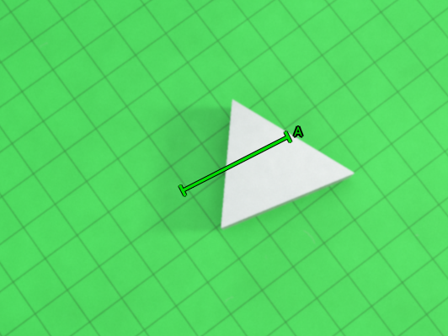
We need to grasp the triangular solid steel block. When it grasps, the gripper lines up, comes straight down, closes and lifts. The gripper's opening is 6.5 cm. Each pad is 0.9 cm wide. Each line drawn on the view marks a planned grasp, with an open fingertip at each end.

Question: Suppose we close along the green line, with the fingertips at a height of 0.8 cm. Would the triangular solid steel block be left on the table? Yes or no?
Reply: Yes
